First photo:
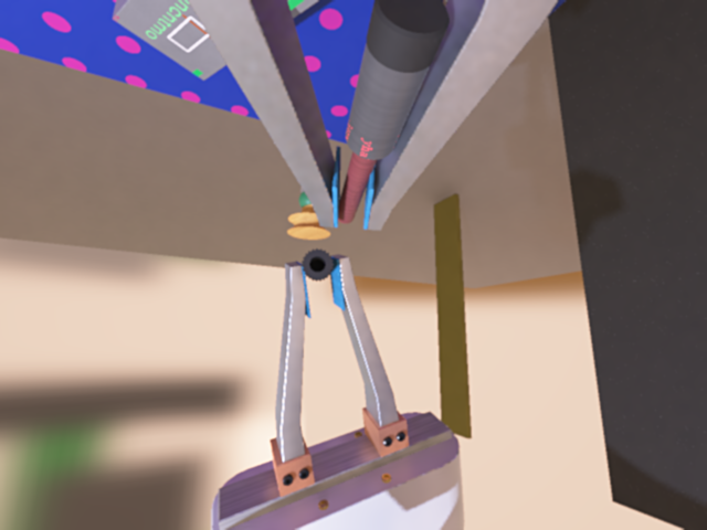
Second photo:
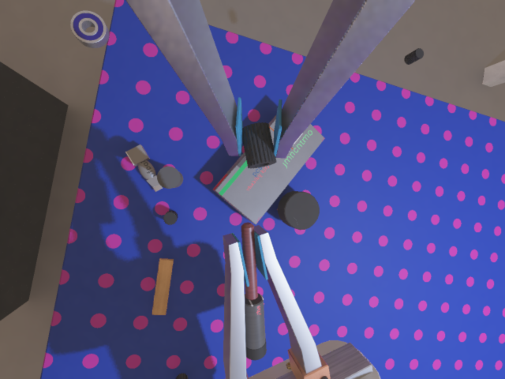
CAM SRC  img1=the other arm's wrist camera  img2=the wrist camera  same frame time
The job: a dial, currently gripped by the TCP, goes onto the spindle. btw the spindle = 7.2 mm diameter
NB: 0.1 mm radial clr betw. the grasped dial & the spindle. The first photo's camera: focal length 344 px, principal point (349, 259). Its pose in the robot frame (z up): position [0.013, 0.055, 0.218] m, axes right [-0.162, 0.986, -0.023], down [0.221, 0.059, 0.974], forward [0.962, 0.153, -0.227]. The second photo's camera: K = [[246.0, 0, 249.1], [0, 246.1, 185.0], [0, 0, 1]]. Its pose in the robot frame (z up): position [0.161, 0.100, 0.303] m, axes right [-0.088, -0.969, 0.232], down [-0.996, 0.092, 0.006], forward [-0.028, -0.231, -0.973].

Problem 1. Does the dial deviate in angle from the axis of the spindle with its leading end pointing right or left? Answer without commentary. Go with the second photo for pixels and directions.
Right
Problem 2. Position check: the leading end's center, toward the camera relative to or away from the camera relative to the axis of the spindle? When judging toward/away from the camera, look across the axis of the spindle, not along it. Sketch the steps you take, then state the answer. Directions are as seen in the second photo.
The second photo: leading end at (262, 165), spindle at (247, 223)
The first photo: leading end at (317, 264), spindle at (344, 217)
Let g be the gap along the axis, d the offset away from the second photo's camera, and s the offset to the right in the second photo
s ≈ 9.5 mm
In the second photo it looks 28.3 mm out along the axis: 0.95 g + 0.3 d - 0.01 s = 28.3
In the first photo it looks 24.3 mm out along the axis: 0.48 g - 0.76 d + 0.44 s = 24.3
Solving: g = 31.9 mm, d = -6.3 mm
=> Toward
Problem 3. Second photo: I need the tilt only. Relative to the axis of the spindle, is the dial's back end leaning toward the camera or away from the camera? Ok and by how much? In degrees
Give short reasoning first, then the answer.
If it were straight, the dial would be seen about 86° from end-on
It's seen about 99° from end-on
Its back end leans 99 - 86 = 13° away from the camera, so its leading end points toward the camera
=> Away, 13 degrees
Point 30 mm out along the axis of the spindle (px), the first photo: (334, 246)
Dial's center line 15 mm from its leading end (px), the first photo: (317, 266)
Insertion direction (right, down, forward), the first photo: [0.16, -0.35, -0.92]
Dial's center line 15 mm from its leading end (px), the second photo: (256, 136)
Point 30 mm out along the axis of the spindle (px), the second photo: (243, 168)
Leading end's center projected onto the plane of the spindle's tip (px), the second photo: (265, 226)
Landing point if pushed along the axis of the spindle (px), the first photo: (324, 235)
